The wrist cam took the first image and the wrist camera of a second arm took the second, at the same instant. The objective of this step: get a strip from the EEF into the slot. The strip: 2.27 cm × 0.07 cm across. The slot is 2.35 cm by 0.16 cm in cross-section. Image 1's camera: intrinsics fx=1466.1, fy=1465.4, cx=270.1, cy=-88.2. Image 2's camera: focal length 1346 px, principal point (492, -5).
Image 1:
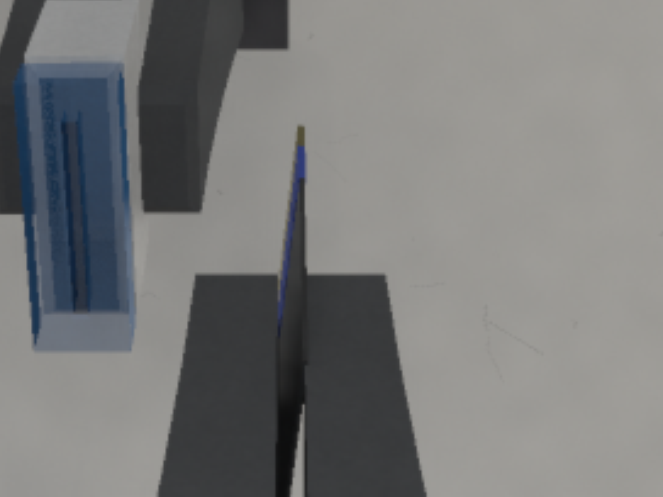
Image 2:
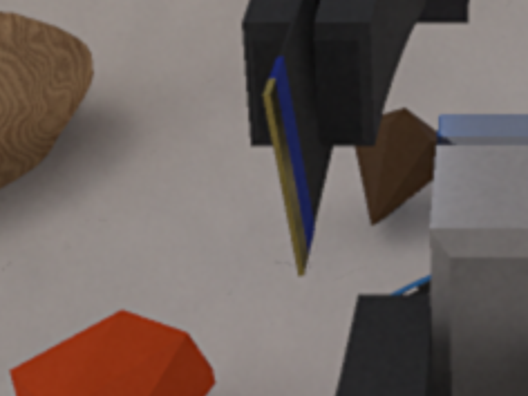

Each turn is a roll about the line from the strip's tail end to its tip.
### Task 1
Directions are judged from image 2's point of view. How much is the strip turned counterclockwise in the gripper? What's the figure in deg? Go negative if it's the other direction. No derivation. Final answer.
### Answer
6
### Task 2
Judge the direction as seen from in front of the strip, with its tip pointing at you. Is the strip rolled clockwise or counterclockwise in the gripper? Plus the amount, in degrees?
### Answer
6 degrees counterclockwise
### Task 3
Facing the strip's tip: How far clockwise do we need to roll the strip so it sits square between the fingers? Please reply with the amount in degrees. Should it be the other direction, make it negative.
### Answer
6
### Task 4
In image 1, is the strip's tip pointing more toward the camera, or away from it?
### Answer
away
